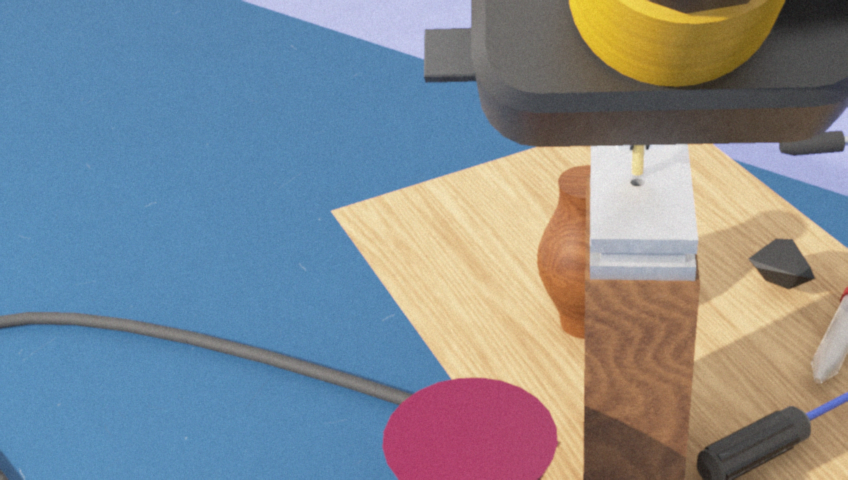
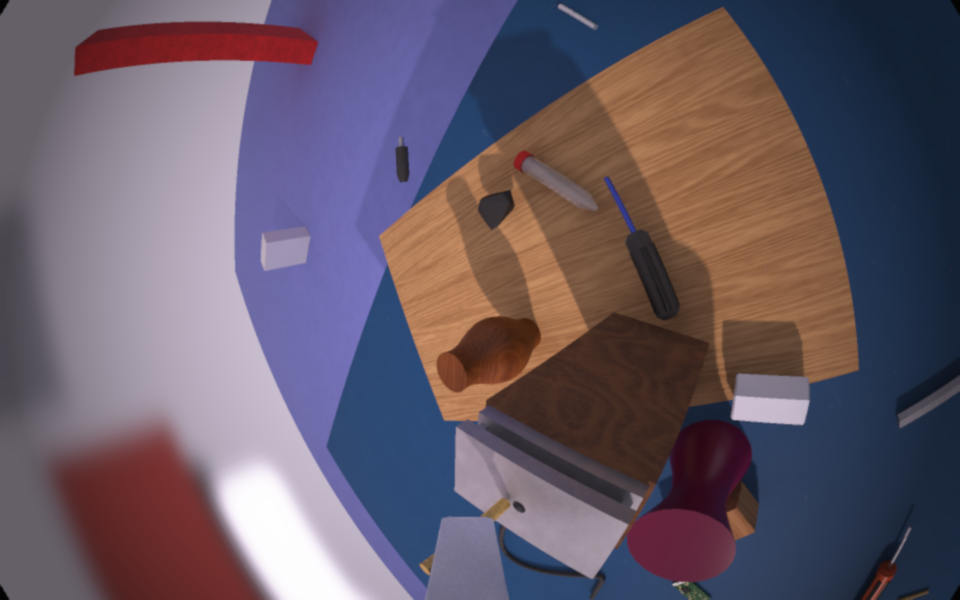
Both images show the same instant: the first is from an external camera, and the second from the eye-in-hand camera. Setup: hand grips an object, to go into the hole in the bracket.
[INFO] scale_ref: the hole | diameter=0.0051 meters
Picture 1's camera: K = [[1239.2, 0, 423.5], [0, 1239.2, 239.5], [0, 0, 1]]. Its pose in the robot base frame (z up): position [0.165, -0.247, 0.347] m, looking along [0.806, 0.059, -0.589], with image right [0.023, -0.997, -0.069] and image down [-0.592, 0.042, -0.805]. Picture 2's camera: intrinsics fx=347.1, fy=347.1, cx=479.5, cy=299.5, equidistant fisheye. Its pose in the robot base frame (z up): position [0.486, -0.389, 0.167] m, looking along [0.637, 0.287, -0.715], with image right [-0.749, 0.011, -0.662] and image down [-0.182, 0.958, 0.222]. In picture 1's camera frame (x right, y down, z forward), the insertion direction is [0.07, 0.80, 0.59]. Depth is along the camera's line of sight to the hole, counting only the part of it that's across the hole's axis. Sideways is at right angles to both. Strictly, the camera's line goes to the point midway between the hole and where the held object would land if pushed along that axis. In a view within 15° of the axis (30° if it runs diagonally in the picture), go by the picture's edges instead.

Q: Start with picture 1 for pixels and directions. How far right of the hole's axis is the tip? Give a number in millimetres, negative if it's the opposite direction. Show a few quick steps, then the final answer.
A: Tip at (637, 172), hole at (637, 182)
Gap along the axis ≈ 1.4 mm
Pushed straight in, it lands at (637, 175)
Its miss has a component of 0.6 px left
Scale that way ≈ 2.9 px/mm
Offset = 0.6 / 2.9 = 0.2 mm
Answer: -0.2
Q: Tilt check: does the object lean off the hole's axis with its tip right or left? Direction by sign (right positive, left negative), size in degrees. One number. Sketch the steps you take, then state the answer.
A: Tip at (637, 172)
10 mm back along its center line: (638, 148)
If it were straight, that would be at (638, 148)
The difference has a component of 0.0 px right
At about 2.93 px/mm, that's 0.0 / 2.93 = 0.0 mm
Its back end leans asin(0.0 / 10) = 0° that way
Answer: 0
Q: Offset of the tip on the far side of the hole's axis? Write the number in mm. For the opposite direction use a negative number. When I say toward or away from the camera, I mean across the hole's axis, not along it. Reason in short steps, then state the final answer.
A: Picture 1: tip at (637, 172), hole at (637, 182)
Picture 2: tip at (505, 502), hole at (518, 507)
Let g be the gap along the axis, d the offset away from picture 1's camera, and s the offset to the right in picture 1
s ≈ -0.2 mm
In picture 1 it looks 3.6 mm out along the axis: 0.83 g + 0.56 d = 3.6
In picture 2 it looks -4.2 mm across the axis (right is positive): -0.96 d - 0.28 s = -4.2
Solving: g = 1.3 mm, d = 4.4 mm
Answer: 4.4
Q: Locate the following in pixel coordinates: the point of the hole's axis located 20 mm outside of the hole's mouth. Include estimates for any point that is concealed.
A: (639, 133)
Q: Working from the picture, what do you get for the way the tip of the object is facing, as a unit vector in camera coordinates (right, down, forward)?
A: [0.07, 0.80, 0.59]
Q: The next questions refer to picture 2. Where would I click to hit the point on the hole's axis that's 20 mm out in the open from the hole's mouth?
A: (477, 545)
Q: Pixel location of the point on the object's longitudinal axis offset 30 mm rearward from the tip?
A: (438, 559)
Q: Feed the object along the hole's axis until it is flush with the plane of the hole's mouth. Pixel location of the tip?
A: (508, 500)
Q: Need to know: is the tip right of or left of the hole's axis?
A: left
